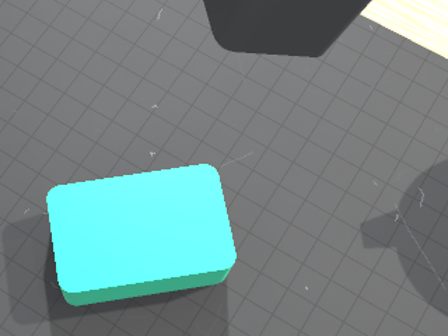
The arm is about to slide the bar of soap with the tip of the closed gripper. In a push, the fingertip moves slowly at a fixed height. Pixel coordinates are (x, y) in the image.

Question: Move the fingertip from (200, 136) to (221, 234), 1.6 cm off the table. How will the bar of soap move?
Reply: It slides, and turns clockwise by about 35° (seen from above).
